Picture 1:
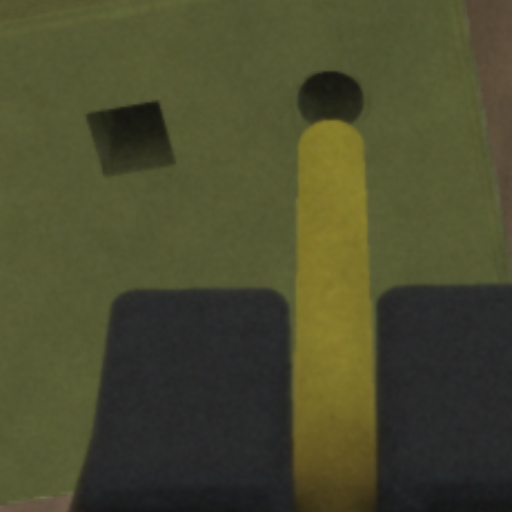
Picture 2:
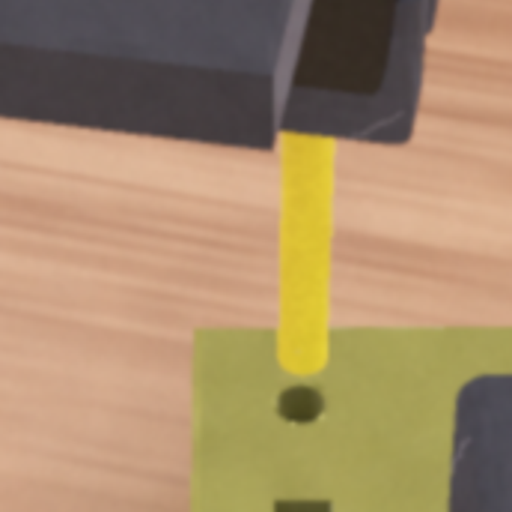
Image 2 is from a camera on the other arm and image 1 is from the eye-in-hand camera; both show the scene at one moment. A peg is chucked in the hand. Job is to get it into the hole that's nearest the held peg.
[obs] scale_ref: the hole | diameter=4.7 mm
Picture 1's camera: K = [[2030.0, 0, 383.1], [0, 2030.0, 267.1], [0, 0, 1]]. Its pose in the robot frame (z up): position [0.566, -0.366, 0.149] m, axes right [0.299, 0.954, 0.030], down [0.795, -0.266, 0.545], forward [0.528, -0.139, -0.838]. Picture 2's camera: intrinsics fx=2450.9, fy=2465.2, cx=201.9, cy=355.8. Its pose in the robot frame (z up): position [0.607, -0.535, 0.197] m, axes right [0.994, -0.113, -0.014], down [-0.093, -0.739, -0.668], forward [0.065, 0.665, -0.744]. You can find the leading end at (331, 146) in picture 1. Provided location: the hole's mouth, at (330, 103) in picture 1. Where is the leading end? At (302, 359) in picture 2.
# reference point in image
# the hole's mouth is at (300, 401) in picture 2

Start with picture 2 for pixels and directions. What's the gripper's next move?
It's lined up and straight, so guide it straight in.
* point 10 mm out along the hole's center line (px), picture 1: (331, 176)
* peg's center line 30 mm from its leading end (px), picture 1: (334, 414)
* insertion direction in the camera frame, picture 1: [-0.03, -0.54, 0.84]
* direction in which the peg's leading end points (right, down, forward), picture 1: [-0.03, -0.54, 0.84]
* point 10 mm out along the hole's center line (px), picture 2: (302, 328)
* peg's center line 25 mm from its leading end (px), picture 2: (307, 160)
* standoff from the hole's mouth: 6 mm
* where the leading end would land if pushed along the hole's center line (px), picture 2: (301, 401)
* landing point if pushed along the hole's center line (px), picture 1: (330, 104)
